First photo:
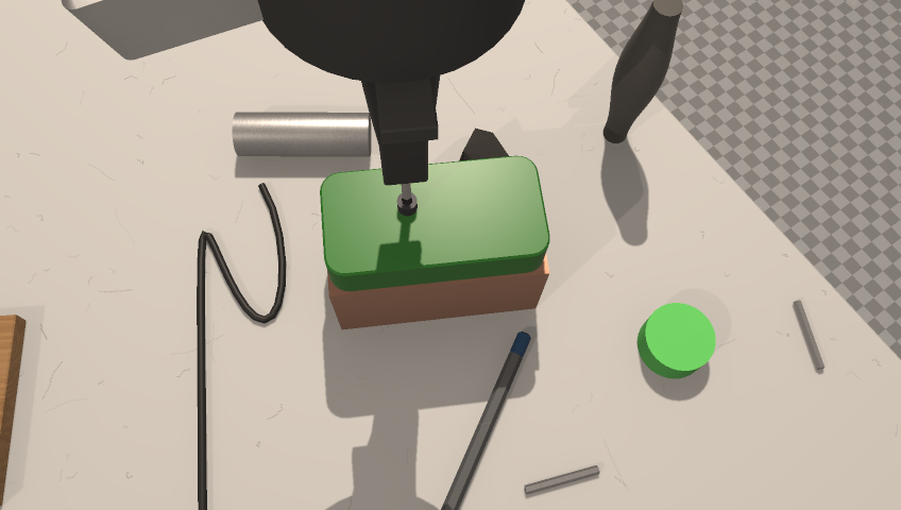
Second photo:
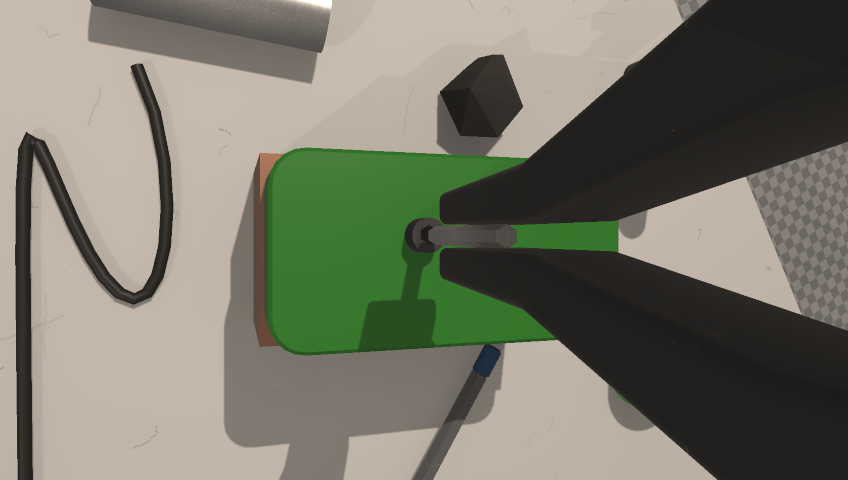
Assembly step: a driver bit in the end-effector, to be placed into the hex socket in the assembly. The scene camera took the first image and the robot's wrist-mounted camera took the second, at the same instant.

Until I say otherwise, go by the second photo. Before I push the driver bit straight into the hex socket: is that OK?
Yes. It's lined up and straight, so guide it straight in.
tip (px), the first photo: (406, 195)
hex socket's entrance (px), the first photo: (407, 200)
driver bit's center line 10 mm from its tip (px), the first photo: (405, 184)
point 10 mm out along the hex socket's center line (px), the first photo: (406, 189)
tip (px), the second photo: (435, 235)
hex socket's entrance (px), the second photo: (429, 235)
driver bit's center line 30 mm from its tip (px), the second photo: (493, 236)
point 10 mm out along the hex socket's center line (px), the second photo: (444, 235)
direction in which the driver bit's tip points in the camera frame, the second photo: [-0.30, -0.01, 0.95]
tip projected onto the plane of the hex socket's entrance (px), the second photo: (429, 235)
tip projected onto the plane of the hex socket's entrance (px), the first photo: (407, 200)
